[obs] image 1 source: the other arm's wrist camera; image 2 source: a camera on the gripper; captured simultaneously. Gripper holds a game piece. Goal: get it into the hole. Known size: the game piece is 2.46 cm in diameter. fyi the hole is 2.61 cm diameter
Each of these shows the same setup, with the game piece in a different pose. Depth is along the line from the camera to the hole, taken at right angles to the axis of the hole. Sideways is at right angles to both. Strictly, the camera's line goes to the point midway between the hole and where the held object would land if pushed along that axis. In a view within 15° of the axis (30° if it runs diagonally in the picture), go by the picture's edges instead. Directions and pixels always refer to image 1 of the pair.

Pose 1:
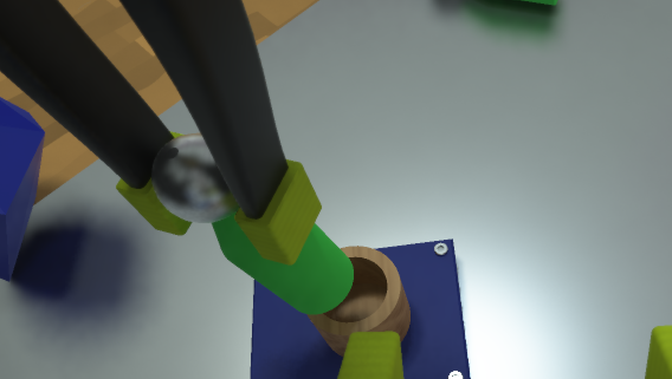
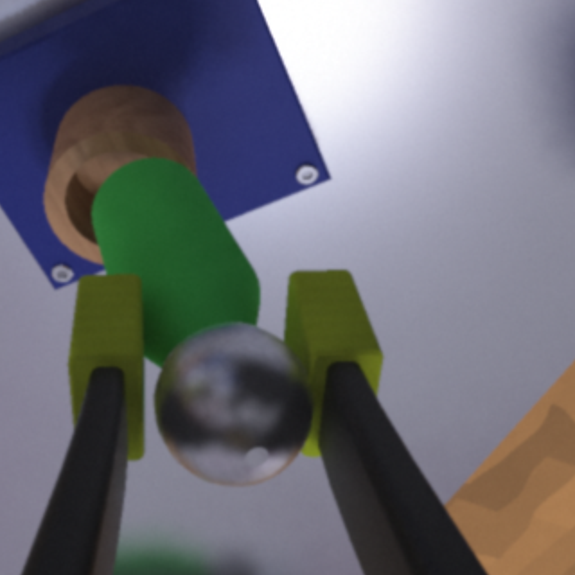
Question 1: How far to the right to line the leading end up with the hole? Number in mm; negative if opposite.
8
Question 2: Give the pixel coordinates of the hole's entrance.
(351, 289)
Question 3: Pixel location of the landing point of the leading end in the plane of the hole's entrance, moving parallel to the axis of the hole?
(329, 296)

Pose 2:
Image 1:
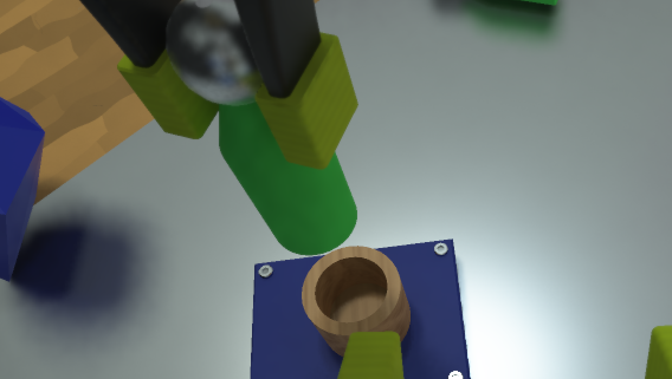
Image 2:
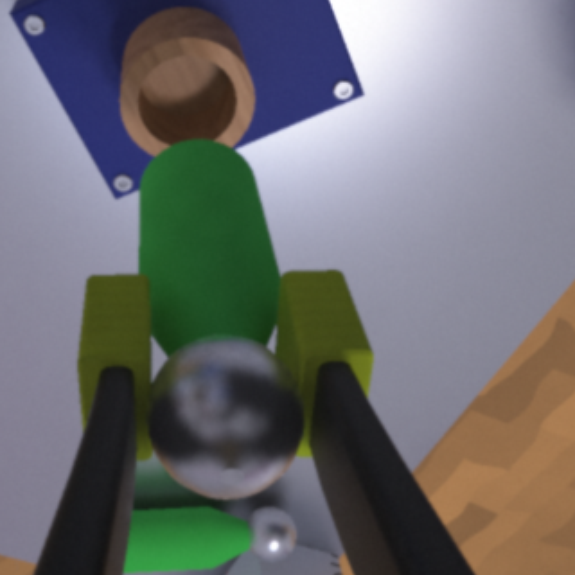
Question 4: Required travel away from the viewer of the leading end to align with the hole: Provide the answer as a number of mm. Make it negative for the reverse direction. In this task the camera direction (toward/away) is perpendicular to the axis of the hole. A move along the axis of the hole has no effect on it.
0
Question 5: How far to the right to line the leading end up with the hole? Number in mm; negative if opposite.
0
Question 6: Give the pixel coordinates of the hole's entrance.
(351, 289)
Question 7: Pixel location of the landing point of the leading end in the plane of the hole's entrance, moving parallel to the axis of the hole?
(351, 289)

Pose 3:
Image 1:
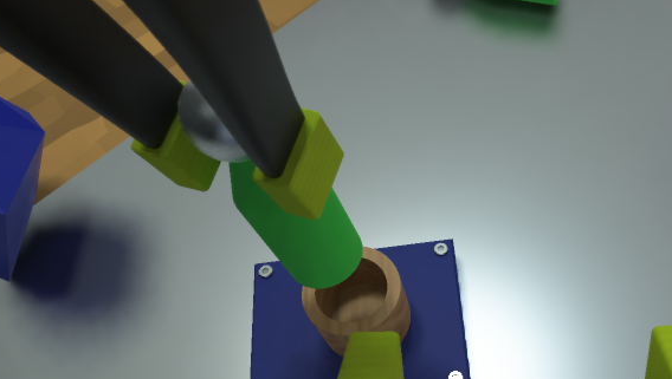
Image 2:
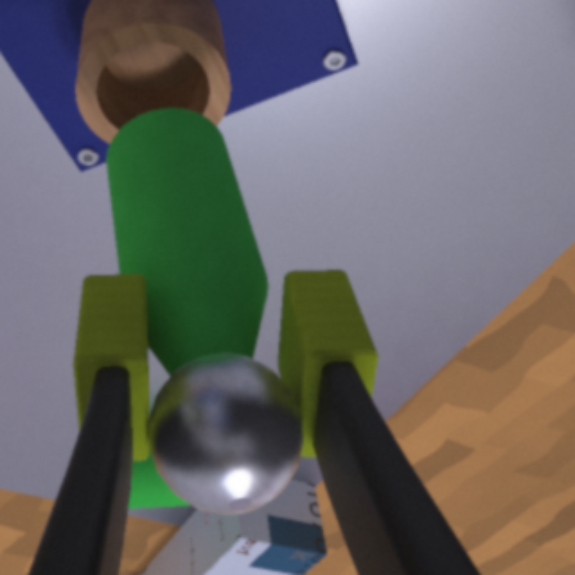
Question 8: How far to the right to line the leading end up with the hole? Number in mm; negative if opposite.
2
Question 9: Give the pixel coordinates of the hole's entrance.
(351, 289)
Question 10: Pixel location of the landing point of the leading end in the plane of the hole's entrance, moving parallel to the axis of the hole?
(344, 289)
